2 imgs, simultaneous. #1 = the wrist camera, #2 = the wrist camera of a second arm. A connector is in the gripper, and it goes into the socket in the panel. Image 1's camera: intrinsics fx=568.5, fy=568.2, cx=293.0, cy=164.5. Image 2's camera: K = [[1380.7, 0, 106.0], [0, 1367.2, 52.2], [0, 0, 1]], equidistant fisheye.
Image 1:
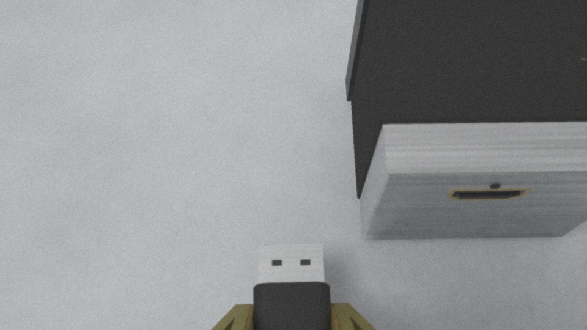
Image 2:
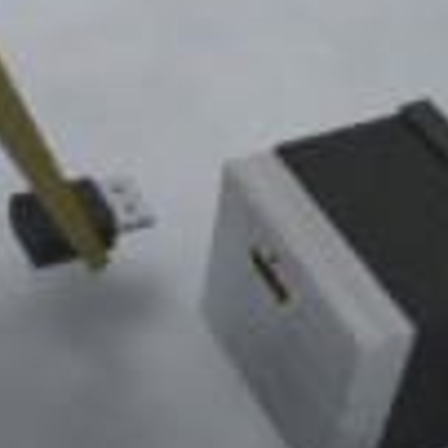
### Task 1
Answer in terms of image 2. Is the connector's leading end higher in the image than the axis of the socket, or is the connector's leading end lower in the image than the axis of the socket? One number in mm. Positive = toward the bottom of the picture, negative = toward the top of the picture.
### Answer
-21.4

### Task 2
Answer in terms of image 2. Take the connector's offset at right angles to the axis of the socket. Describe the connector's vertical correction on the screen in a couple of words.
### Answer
Move it down

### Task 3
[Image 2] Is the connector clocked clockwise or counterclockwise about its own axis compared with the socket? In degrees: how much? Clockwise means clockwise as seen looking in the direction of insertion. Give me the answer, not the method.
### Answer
0.0 degrees

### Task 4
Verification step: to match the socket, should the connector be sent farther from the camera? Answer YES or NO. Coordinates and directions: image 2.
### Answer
NO
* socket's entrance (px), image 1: [486, 194]
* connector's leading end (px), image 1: [290, 246]
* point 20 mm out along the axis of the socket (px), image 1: [502, 292]
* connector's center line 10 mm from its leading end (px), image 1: [291, 291]
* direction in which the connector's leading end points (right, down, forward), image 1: [-0.02, -0.92, 0.40]
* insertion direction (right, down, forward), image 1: [-0.02, -0.92, 0.40]
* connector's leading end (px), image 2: [141, 202]
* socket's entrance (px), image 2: [269, 277]
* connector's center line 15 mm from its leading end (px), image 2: [75, 219]
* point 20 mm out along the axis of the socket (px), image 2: [174, 306]
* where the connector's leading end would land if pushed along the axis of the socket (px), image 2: [169, 195]
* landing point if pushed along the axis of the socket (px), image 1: [290, 218]

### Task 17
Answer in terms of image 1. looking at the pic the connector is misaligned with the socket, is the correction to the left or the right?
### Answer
to the right

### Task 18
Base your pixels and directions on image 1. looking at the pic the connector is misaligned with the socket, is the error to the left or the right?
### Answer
to the left
